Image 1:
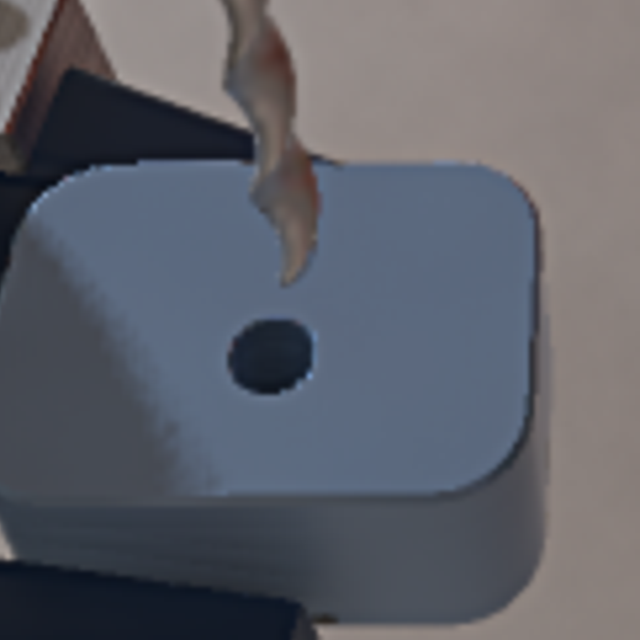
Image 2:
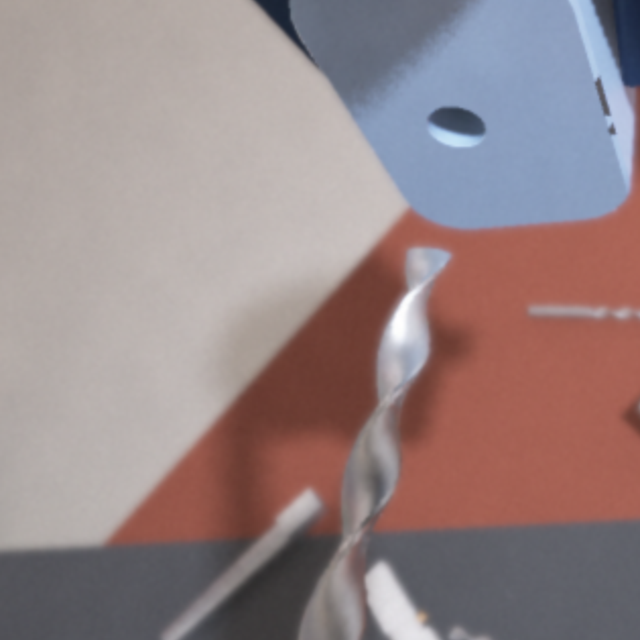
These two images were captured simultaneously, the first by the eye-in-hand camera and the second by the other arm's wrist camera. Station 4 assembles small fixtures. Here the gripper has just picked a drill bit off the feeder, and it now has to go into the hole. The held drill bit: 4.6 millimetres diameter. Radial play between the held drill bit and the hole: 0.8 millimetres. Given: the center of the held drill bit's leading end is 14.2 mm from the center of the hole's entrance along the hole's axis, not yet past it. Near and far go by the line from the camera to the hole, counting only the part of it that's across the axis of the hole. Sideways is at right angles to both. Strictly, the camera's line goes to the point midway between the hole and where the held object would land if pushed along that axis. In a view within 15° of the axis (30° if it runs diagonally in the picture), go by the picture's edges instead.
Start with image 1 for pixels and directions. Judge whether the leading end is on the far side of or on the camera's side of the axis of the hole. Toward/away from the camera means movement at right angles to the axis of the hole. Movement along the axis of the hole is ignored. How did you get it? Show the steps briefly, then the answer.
Image 1: leading end at (298, 259), hole at (272, 354)
Image 2: leading end at (429, 253), hole at (456, 127)
Let g be the gap along the axis, d the offset away from image 1's camera, and s the offset to the right in image 1
s ≈ 3.2 mm
In image 1 it looks 5.5 mm out along the axis: 0.55 g + 0.84 d - 0.02 s = 5.5
In image 2 it looks 13.4 mm out along the axis: 0.75 g - 0.49 d + 0.44 s = 13.4
Solving: g = 14.2 mm, d = -2.7 mm
Answer: camera's side
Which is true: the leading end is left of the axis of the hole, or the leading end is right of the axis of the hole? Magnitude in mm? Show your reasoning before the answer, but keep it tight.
Leading end at (298, 259), hole at (272, 354)
Gap along the axis ≈ 14.2 mm
Pushed straight in, it lands at (323, 372)
Its miss has a component of 44.8 px right
Scale that way ≈ 14.08 px/mm
Offset = 44.8 / 14.08 = 3.2 mm
Answer: 3.2 mm right
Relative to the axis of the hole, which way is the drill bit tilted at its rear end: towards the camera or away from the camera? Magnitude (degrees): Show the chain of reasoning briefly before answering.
If it were straight, the drill bit would be seen about 35° from end-on
It's seen about 35° from end-on
Its rear end leans 35 - 35 = 0°
Answer: 0°
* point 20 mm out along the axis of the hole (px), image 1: (232, 190)
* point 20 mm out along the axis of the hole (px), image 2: (416, 279)
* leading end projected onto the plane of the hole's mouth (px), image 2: (455, 151)
